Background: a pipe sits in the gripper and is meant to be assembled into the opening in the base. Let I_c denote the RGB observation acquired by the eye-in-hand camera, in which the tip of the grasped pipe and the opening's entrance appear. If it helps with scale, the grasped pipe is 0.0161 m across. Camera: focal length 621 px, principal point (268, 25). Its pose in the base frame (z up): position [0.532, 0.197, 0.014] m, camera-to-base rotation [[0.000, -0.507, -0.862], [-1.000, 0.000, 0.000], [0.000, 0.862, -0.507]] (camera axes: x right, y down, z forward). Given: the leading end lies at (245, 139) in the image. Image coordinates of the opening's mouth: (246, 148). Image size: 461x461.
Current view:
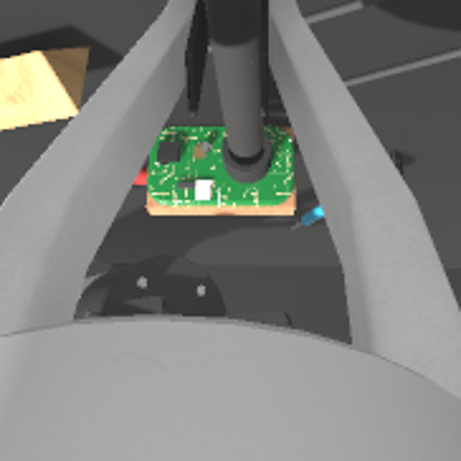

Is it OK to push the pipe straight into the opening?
Yes. It's lined up and straight, so guide it straight in.
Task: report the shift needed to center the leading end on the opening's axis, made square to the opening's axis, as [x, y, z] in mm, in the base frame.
[0.0, 0.0, 0.0]
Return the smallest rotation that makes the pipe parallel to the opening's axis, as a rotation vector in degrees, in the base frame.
[0, 0, 0]
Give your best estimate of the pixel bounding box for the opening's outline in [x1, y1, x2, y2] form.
[228, 131, 264, 165]
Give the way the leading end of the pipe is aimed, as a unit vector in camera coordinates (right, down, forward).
[0.00, 0.51, 0.86]
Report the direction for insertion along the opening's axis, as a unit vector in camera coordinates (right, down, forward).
[0.00, 0.51, 0.86]
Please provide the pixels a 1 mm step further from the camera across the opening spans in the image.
2.1
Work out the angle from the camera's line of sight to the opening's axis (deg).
19
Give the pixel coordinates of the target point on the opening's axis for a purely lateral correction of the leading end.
(245, 139)
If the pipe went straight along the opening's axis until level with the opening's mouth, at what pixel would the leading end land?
(246, 148)
